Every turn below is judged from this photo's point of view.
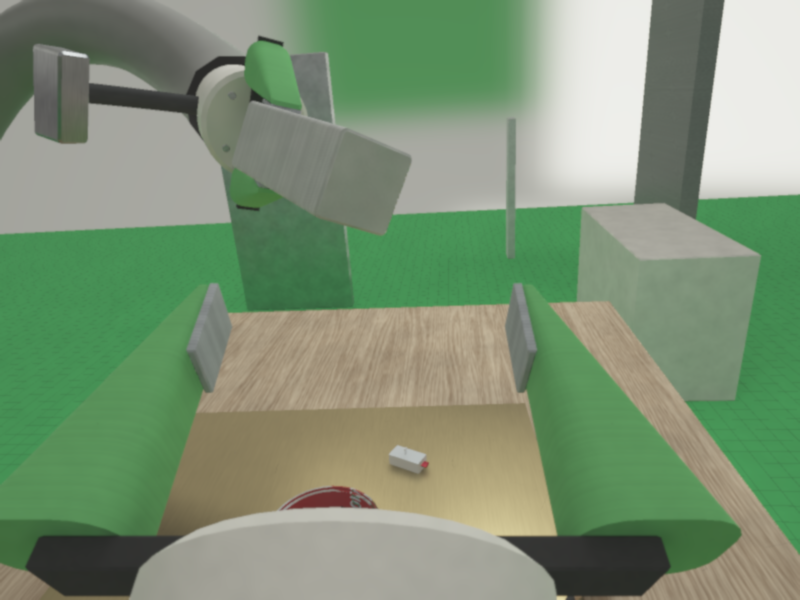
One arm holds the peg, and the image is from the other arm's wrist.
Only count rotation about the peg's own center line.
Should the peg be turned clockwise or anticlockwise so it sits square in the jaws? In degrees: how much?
Anticlockwise, 11°

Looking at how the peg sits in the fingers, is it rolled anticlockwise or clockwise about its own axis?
Clockwise

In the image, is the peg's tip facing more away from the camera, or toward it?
Toward
